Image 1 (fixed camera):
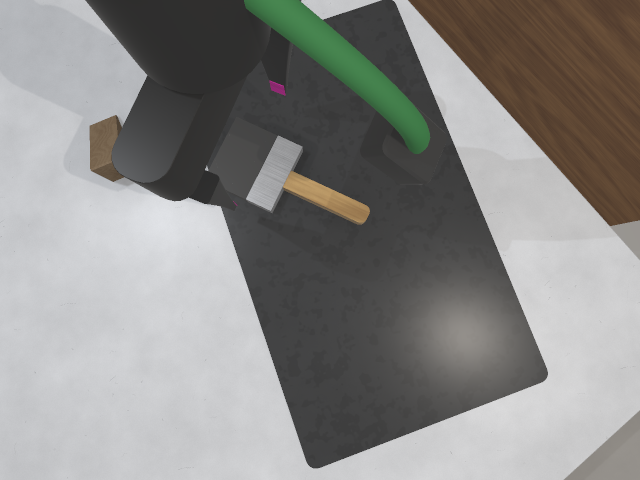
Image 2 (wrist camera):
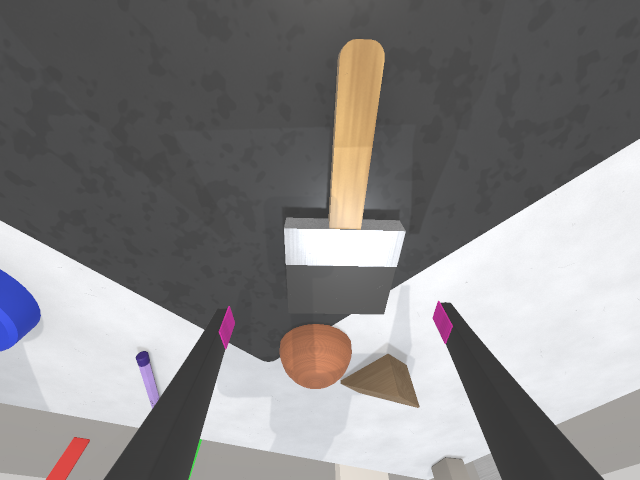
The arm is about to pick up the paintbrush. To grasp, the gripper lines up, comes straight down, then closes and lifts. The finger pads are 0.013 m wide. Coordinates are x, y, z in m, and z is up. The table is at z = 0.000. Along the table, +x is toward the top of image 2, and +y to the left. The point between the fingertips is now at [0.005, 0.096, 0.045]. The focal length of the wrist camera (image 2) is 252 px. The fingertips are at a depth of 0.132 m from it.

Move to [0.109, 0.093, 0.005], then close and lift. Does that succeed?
Yes.

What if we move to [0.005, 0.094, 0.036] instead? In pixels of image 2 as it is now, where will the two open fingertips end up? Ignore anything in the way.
[240, 301] and [432, 297]

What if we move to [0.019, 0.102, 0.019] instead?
[230, 261] and [412, 257]
